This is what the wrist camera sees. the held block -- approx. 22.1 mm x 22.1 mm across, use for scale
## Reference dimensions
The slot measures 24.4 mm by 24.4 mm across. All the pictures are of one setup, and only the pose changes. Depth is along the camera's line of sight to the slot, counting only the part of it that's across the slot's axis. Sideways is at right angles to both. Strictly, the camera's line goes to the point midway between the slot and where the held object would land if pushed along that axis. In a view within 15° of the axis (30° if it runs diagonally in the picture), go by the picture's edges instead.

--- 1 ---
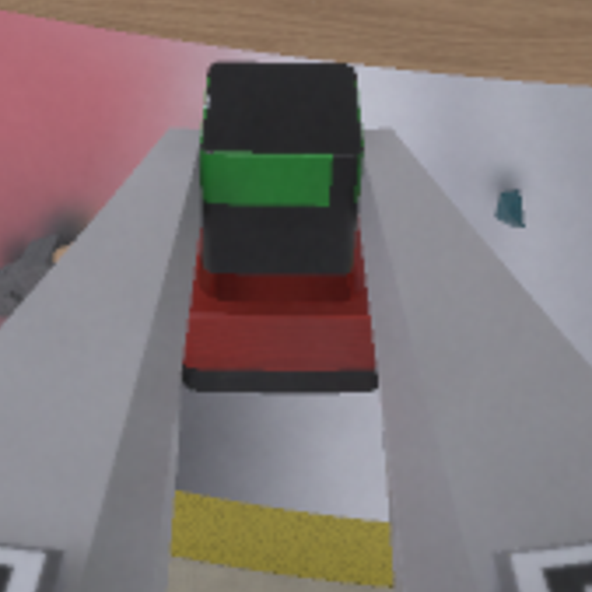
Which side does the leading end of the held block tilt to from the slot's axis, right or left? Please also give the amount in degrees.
left, 1°
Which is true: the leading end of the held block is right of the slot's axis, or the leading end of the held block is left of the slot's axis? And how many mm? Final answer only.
left, 1.0 mm
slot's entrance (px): (283, 242)

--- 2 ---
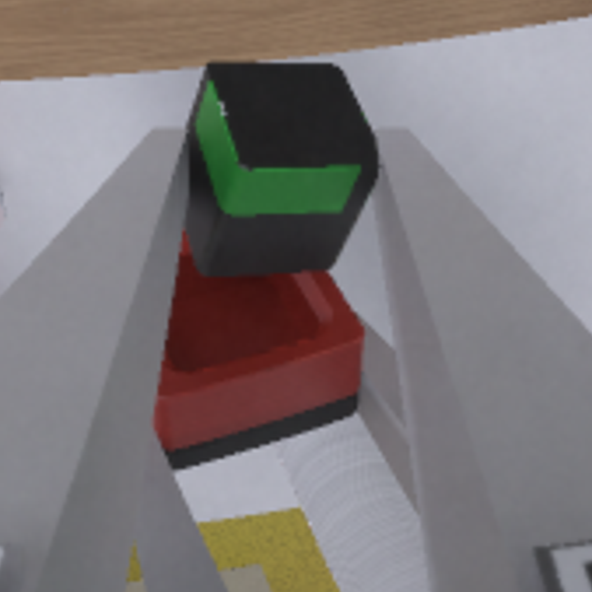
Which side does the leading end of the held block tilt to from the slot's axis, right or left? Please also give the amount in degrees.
left, 15°
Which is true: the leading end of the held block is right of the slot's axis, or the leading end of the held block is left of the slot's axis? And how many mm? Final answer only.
right, 4.4 mm
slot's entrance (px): (225, 292)

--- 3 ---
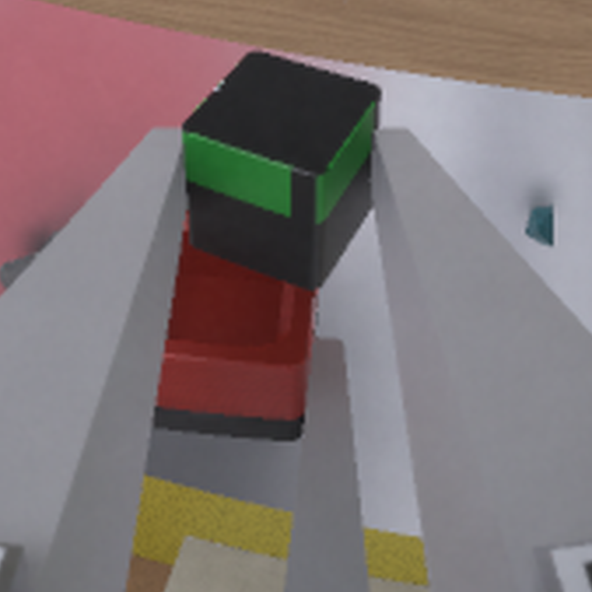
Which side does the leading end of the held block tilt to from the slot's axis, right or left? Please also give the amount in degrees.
0°
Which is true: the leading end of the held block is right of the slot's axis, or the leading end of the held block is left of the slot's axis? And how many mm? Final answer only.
right, 12.1 mm
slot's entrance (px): (207, 276)

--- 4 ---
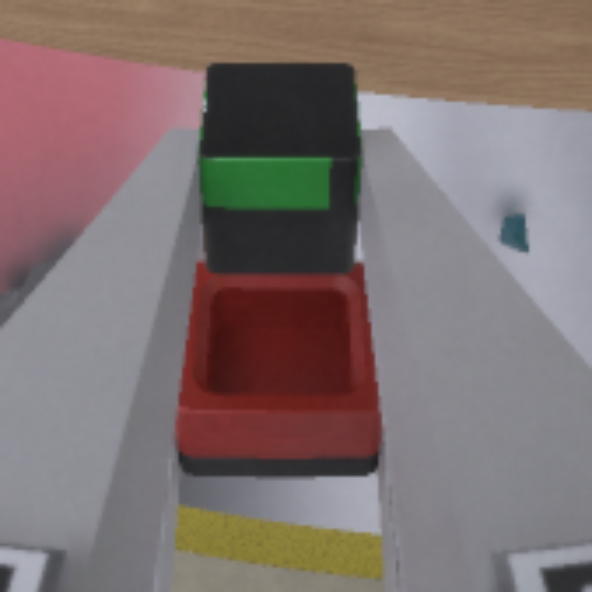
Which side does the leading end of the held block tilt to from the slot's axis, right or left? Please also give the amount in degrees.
0°
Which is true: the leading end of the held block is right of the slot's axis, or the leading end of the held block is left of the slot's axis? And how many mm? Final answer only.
0.0 mm
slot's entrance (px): (279, 332)

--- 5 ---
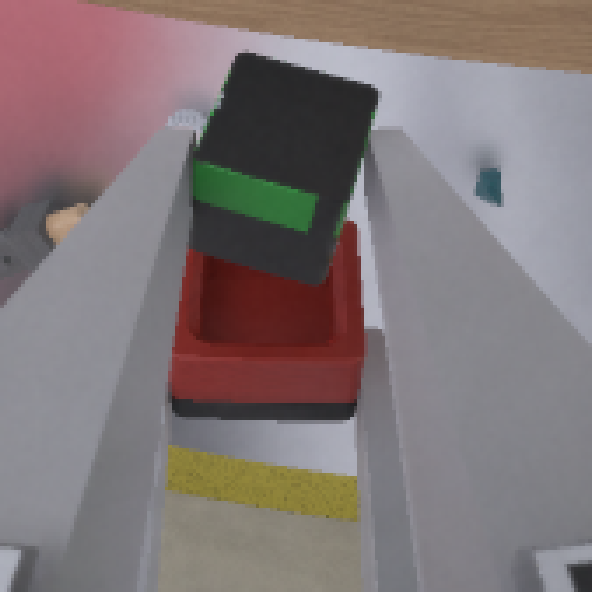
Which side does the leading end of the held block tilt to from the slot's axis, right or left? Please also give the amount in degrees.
left, 5°
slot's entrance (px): (267, 284)

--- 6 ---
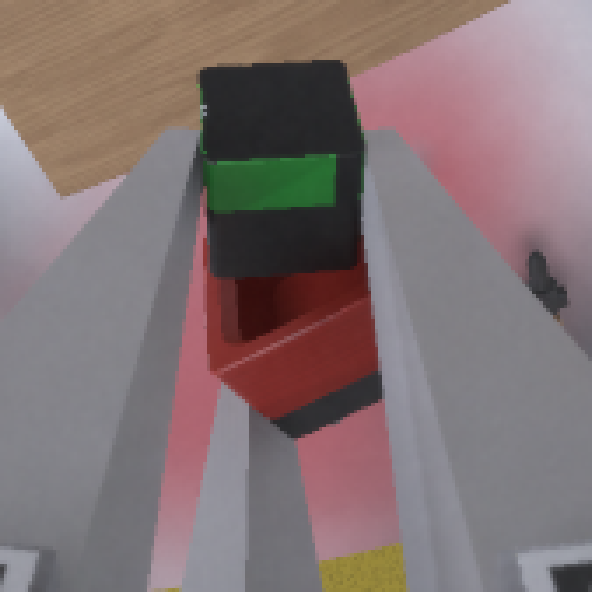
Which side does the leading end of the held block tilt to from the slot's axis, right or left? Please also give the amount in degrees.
left, 28°
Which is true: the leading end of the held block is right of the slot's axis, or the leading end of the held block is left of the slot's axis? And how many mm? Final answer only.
right, 1.8 mm
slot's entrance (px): (292, 254)

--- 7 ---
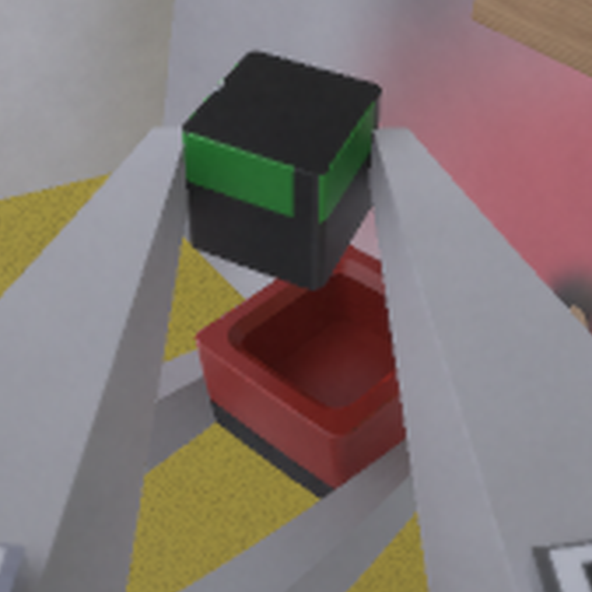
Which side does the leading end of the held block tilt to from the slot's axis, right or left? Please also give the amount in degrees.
left, 6°
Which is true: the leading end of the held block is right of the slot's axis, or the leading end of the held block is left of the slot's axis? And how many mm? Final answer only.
left, 6.1 mm
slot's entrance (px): (337, 328)

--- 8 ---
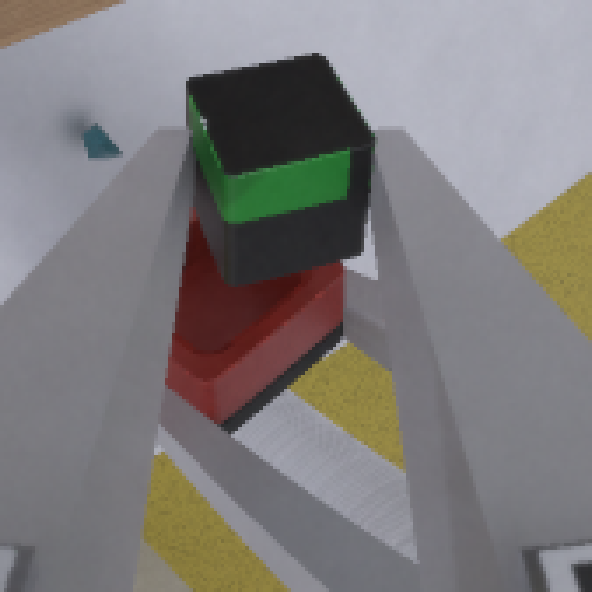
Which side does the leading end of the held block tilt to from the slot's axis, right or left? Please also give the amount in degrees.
left, 3°
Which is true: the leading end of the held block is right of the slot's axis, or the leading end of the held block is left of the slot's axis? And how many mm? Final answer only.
right, 11.1 mm
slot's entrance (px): (210, 271)
